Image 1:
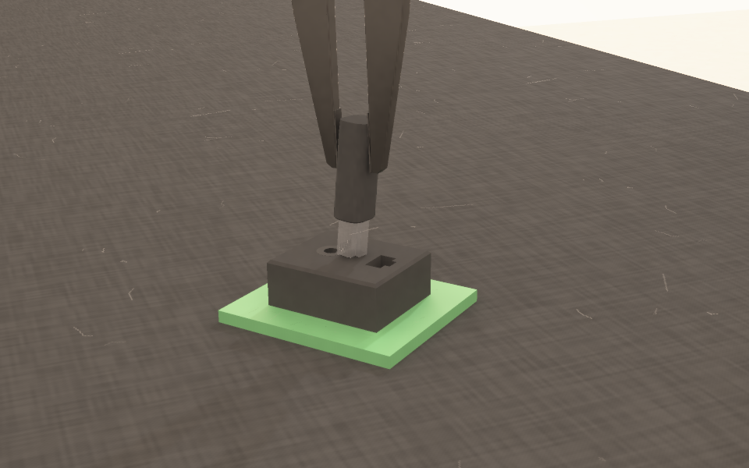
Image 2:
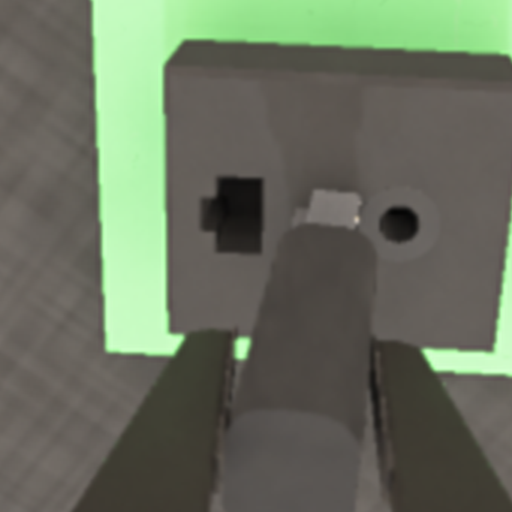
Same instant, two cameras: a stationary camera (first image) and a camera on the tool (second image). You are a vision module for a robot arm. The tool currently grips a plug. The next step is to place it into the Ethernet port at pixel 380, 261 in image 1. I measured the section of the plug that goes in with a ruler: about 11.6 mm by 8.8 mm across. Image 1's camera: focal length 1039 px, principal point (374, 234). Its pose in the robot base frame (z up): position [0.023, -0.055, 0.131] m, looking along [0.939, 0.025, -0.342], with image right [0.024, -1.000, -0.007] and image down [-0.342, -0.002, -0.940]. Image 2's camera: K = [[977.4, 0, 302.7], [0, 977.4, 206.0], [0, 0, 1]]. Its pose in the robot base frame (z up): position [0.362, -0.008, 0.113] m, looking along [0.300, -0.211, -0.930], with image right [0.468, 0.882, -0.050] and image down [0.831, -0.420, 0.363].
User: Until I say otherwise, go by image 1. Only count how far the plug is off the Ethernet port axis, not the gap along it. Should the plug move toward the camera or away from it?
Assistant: toward

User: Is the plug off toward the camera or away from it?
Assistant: away

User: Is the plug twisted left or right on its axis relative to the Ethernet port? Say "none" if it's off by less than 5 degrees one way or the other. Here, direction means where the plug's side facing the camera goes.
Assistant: none

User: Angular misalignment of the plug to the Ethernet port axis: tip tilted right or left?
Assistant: Left

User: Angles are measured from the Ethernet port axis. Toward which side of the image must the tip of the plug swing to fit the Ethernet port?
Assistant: Right

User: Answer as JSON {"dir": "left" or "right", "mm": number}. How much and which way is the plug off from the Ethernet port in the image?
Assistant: {"dir": "left", "mm": 11.3}
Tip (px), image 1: (351, 252)
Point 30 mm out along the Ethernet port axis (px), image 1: (380, 188)
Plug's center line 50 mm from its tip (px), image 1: (360, 130)
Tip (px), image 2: (333, 227)
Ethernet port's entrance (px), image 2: (239, 215)
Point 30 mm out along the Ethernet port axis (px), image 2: (210, 311)
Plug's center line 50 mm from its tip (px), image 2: (294, 450)
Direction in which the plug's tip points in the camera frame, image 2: [0.11, -0.42, 0.90]
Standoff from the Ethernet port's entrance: 0.7 mm
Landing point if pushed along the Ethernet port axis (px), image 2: (333, 225)
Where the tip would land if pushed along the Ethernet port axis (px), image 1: (351, 254)

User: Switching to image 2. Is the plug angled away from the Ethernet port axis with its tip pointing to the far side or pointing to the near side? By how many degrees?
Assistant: Near side, 4 degrees

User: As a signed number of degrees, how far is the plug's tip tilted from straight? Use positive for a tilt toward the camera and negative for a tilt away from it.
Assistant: +4°
